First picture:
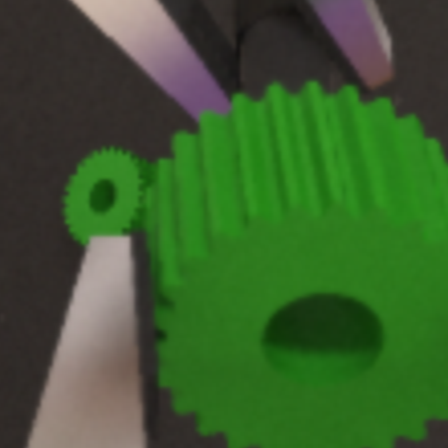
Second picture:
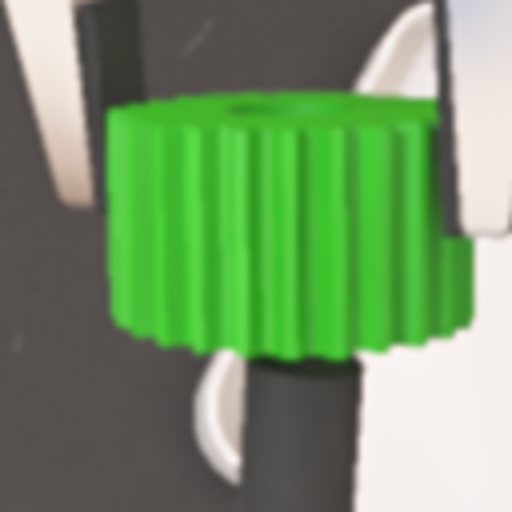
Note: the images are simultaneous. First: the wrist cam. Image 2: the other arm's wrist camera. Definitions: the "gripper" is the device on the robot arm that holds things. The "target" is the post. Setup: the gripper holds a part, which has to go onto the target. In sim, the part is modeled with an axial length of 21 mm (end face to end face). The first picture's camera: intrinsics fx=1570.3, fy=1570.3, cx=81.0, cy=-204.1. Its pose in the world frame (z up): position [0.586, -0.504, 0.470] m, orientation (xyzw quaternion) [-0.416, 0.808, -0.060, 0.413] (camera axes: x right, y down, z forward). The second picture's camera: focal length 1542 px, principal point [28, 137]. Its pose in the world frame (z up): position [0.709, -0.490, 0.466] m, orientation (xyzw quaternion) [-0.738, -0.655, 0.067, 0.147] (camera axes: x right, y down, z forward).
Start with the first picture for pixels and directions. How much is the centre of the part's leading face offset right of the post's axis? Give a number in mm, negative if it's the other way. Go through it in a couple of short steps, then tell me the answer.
Leading end at [299, 210], post at [295, 205]
Gap along the axis ≈ 6.1 mm
Pushed straight on, it lands at [297, 178]
Its miss has a component of 4.0 px right
Scale that way ≈ 8.09 px/mm
Offset = 4.0 / 8.09 = 0.5 mm
So: 0.5

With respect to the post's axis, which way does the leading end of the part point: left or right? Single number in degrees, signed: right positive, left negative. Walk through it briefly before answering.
Leading end at [299, 210]
20 mm back along its center line: [321, 331]
If it were straight, that would be at [307, 331]
The difference has a component of 13.5 px right
At about 9.27 px/mm, that's 13.5 / 9.27 = 1.5 mm
Its back end leans asin(1.5 / 20) = 4° that way, so its leading end points left
So: -4

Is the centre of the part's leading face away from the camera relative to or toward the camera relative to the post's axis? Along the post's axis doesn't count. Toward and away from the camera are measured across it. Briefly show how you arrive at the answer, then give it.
The first picture: leading end at [299, 210], post at [295, 205]
The second picture: leading end at [290, 312], post at [304, 359]
Let g be the gap along the axis, d the offset away from the first picture's camera, and s the offset to the right in the first picture
s ≈ 0.5 mm
In the first picture it looks 0.6 mm out along the axis: 0.63 g + 0.77 d = 0.6
In the second picture it looks 4.7 mm out along the axis: 0.96 g + 0.27 d + 0.09 s = 4.7
Solving: g = 6.0 mm, d = -4.1 mm
So: Toward
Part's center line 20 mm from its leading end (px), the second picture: [288, 121]
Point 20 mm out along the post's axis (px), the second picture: [316, 175]
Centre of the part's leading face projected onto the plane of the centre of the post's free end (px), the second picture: [287, 368]

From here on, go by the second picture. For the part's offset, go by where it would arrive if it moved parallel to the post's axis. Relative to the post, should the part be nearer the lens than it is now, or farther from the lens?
Farther

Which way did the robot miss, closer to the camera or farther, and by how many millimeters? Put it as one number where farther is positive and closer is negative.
-3.8 mm

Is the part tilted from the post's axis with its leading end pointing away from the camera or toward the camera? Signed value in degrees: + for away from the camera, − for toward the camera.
-2
